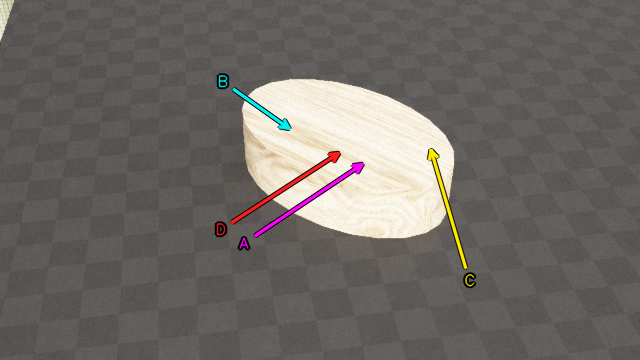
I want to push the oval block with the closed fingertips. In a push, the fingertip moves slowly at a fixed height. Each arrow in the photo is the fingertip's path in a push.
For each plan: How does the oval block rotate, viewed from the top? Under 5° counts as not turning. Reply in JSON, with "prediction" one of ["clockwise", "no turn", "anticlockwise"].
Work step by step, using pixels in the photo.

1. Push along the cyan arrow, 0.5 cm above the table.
Center of mass: [343, 153]
Path: [234, 89] to [288, 128]
The line of the push goes through the center of mass.
That leaves almost no lever to turn it.
Answer: {"prediction": "no turn"}
